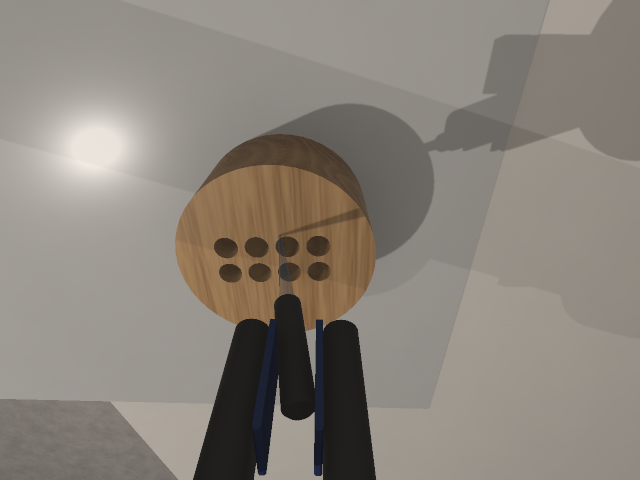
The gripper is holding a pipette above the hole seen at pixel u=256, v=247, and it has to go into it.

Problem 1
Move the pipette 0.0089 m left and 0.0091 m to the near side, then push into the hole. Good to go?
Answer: No. That move goes the wrong way. Swing the pipette's rear end 8° left and 3° to the far side, pivoting on its tip. Move the pipette 0.0089 m left and 0.0091 m to the far side. Then slide it straight in.
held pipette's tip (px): [279, 235]
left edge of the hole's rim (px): [244, 244]
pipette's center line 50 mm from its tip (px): [287, 308]
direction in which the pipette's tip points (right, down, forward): [-0.15, -0.50, 0.86]
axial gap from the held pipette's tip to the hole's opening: 0.0002 m
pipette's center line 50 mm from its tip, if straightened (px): [265, 309]
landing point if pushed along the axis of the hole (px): [279, 235]
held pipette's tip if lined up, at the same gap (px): [256, 247]
